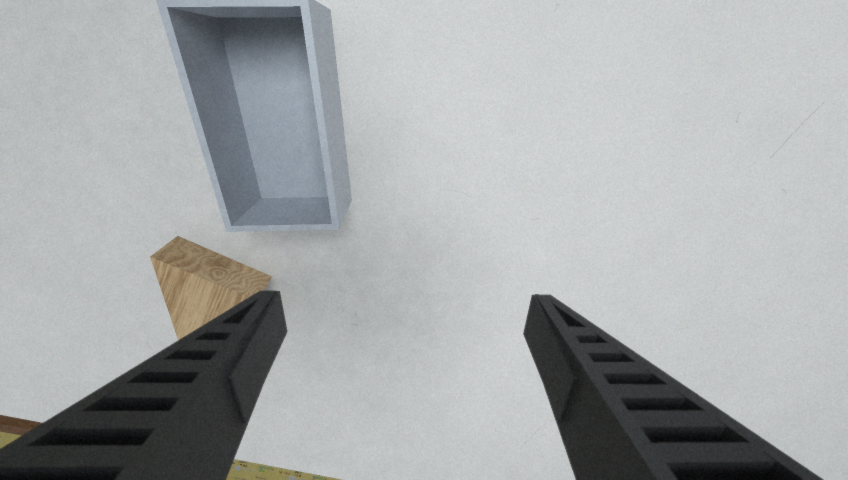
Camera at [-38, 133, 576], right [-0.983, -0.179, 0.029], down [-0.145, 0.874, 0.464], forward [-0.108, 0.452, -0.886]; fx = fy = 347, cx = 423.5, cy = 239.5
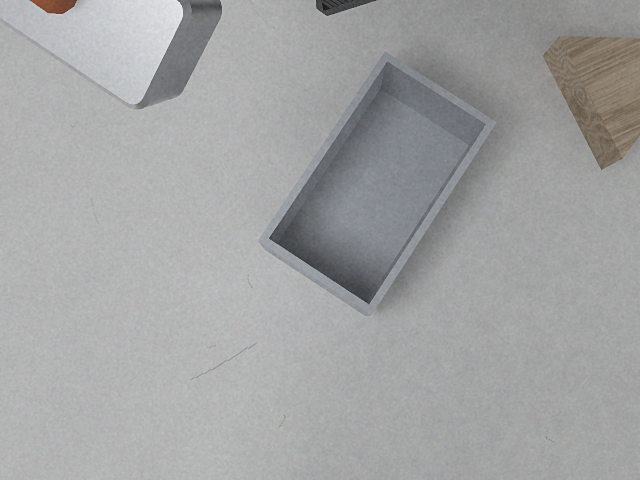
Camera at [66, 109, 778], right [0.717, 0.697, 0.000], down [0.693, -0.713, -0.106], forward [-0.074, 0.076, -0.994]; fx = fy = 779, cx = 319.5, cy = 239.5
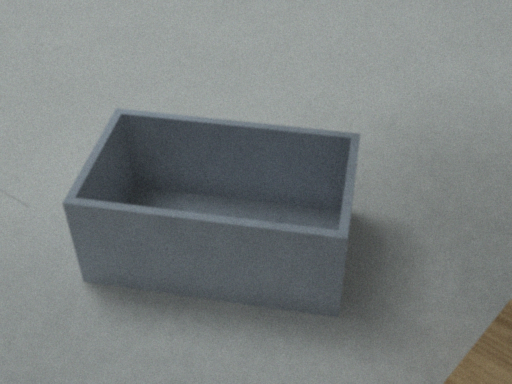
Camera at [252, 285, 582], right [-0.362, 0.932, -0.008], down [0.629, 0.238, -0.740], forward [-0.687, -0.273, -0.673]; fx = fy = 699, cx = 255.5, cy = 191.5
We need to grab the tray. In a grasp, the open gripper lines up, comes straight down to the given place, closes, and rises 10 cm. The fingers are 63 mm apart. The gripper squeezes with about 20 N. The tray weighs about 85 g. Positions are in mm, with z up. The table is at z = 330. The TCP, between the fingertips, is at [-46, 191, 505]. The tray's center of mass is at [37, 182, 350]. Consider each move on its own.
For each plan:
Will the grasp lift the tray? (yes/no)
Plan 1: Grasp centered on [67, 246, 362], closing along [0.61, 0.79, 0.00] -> yes
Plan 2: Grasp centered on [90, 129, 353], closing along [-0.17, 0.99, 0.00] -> no
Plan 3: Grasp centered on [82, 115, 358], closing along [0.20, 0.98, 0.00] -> no
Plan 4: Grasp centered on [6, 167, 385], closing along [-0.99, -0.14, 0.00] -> no
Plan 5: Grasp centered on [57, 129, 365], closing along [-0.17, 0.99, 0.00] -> yes
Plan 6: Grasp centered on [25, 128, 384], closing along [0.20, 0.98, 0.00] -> no
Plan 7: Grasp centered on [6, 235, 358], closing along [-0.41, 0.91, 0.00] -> yes
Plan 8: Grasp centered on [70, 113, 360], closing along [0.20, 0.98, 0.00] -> no
